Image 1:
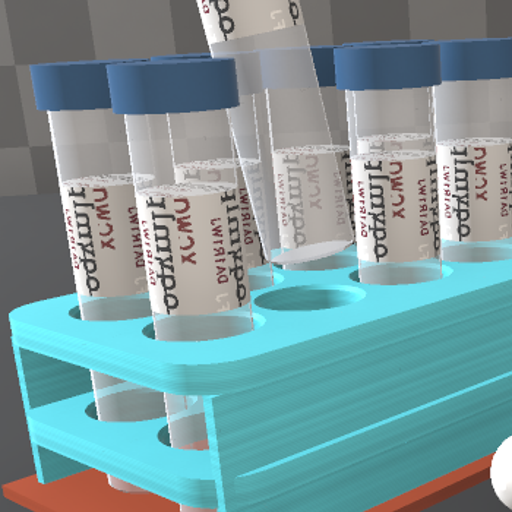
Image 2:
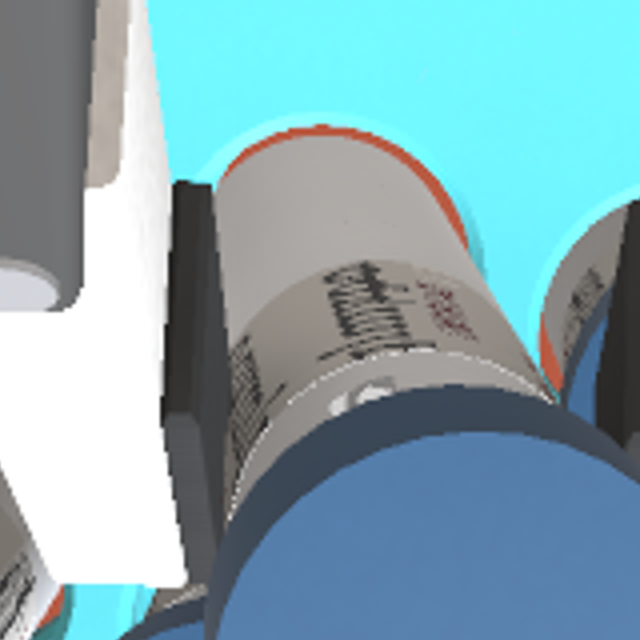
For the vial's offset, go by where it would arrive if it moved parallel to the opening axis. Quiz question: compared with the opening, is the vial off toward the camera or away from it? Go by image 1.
Toward it
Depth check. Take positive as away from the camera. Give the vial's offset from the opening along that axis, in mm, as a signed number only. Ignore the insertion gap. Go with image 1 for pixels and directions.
-1
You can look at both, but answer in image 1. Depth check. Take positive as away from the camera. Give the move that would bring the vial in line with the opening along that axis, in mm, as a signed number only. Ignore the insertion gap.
+1
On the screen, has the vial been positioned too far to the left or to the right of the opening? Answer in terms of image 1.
It has been positioned too far to the right.
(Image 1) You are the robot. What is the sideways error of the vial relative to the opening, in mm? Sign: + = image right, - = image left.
+1 mm
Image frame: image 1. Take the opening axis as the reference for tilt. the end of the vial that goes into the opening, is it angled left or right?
right
